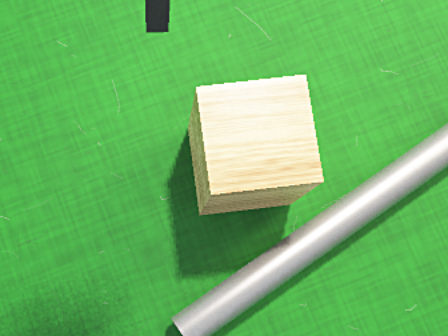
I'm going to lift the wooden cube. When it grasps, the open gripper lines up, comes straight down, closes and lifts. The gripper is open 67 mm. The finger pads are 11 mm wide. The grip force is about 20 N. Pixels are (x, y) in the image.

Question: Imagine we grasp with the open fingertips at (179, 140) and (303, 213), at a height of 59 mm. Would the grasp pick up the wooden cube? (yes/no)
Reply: no
